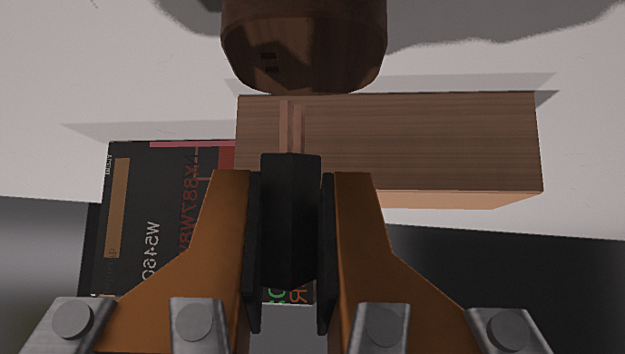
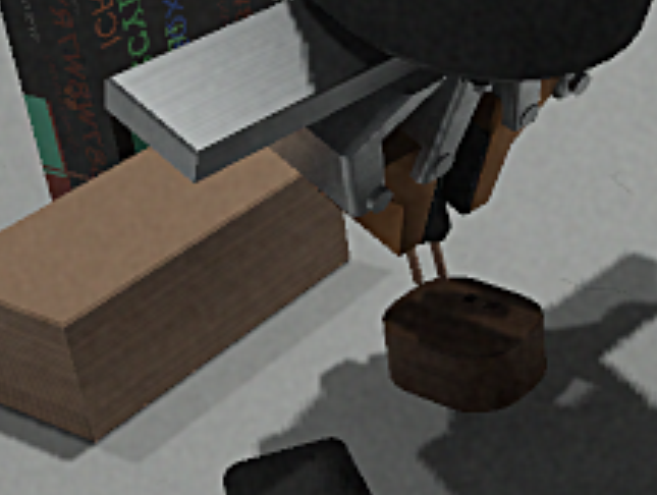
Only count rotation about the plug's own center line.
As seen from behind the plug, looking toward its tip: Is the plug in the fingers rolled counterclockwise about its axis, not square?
Yes
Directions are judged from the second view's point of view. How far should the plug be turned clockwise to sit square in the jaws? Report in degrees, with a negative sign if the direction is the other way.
28
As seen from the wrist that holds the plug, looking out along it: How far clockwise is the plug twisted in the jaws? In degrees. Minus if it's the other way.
-28
